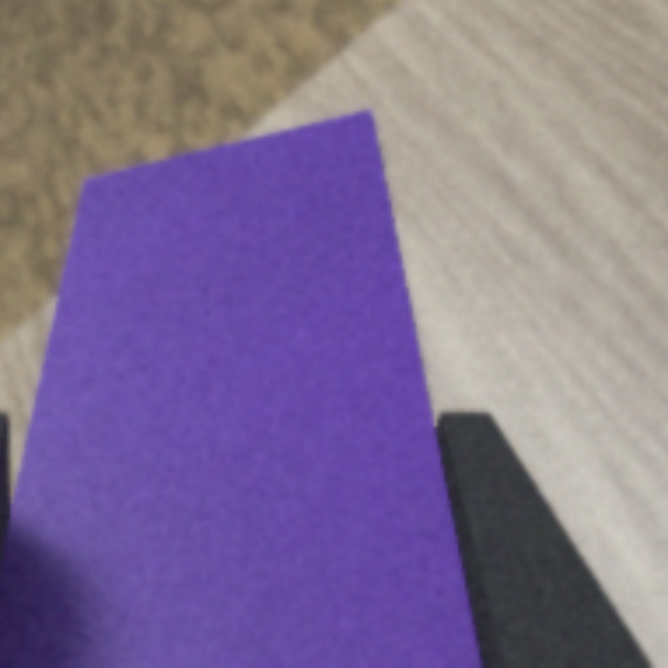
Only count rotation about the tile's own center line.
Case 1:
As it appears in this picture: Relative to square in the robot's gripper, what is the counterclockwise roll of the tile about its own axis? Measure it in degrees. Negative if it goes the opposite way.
14
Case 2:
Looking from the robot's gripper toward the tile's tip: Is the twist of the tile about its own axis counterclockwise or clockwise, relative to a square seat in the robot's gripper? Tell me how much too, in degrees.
14 degrees counterclockwise
